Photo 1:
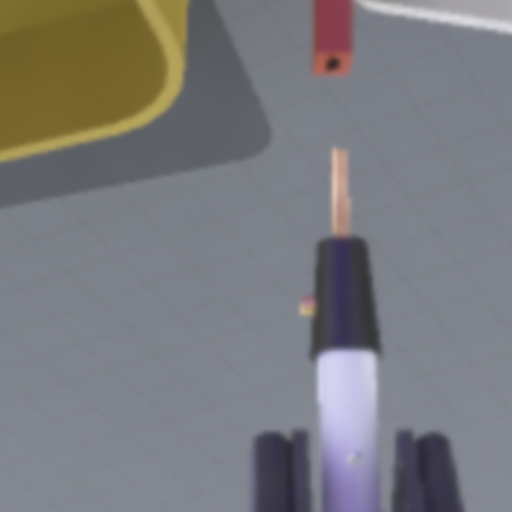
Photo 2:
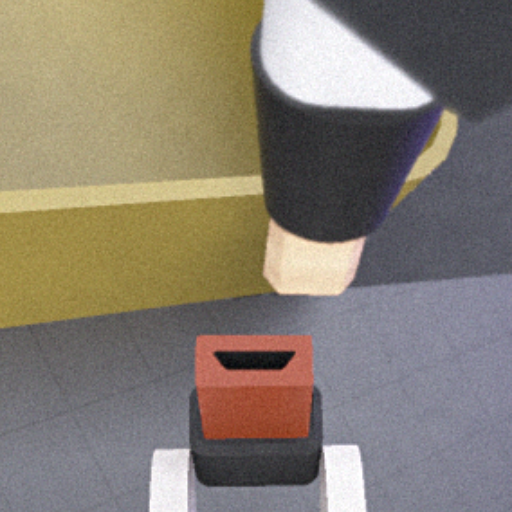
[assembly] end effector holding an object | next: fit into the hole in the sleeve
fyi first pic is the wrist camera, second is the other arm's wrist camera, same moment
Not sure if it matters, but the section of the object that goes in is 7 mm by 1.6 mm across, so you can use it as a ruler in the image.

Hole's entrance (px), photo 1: [333, 64]
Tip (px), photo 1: [339, 156]
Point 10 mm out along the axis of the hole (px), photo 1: [334, 134]
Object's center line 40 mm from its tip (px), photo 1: [350, 479]
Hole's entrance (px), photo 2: [254, 360]
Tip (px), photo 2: [308, 285]
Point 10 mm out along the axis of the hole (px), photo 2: [253, 307]
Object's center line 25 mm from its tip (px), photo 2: [355, 66]
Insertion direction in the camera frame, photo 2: [-0.04, 0.35, 0.94]
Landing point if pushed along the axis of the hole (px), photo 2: [303, 363]
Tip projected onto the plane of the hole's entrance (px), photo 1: [337, 54]
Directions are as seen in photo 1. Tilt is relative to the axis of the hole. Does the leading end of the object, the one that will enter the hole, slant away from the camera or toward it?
away
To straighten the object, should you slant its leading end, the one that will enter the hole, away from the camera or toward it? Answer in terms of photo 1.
toward
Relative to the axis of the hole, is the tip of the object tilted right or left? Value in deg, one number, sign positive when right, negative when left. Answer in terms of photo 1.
-1
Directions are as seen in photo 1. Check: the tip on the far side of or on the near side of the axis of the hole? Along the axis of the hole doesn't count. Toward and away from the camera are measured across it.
Near side
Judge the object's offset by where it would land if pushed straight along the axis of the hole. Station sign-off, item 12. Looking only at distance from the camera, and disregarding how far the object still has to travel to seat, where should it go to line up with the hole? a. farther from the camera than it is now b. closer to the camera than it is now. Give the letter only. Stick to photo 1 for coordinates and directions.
a
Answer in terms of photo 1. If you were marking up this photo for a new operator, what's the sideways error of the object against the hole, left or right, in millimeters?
Right, 1 mm
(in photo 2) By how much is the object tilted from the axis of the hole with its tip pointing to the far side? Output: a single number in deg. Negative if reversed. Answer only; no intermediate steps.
0
